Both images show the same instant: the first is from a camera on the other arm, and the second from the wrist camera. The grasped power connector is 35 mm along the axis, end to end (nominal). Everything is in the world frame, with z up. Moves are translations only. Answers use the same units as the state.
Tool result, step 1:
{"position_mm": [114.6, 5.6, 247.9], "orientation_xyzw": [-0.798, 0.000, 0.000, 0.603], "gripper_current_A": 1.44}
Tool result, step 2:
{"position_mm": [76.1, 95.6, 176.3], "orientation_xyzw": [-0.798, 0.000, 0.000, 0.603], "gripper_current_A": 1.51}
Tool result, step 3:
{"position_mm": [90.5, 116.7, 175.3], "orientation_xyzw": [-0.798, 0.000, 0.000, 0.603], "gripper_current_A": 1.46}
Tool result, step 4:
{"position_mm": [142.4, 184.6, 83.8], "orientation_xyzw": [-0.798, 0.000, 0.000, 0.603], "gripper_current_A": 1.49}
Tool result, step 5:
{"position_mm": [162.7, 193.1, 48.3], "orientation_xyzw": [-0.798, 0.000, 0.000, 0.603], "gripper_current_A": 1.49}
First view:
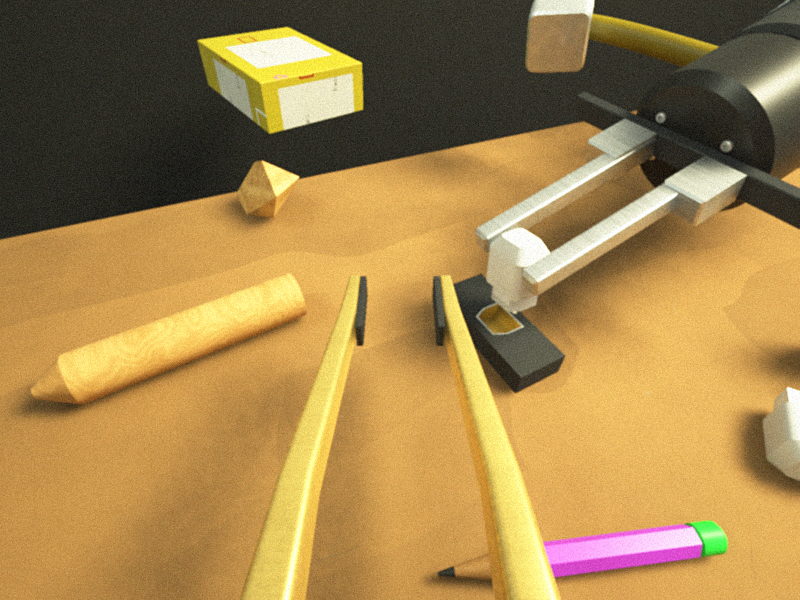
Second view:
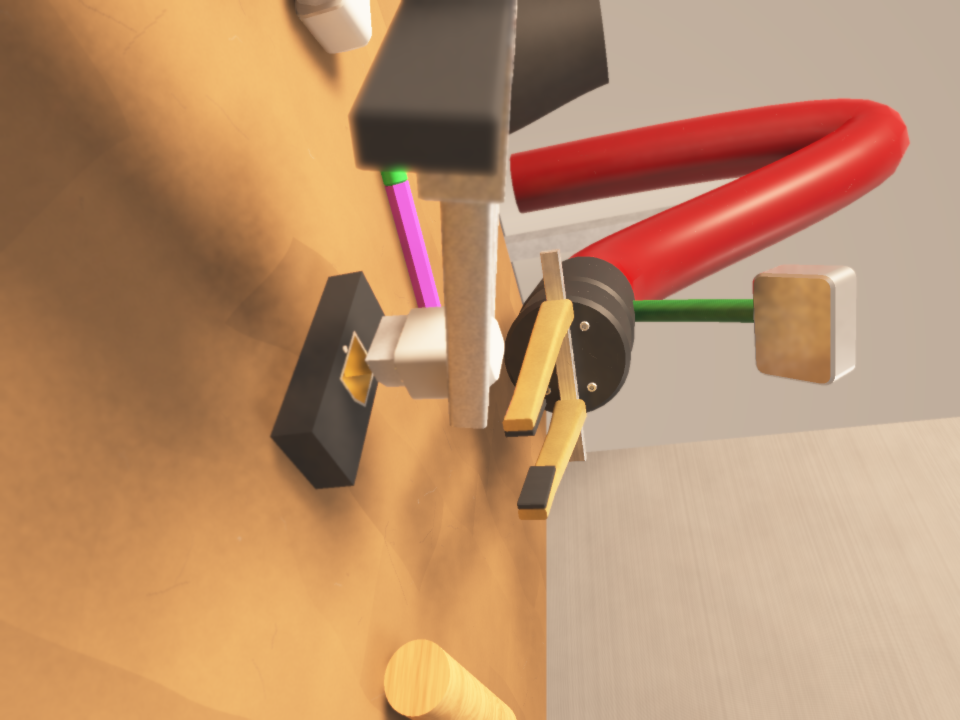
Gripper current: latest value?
1.49 A
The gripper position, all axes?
[162.7, 193.1, 48.3]
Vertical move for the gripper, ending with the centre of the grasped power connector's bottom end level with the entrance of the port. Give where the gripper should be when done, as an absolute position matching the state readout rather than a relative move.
[162.7, 193.1, 37.8]
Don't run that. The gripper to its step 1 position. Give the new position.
[114.6, 5.6, 247.9]
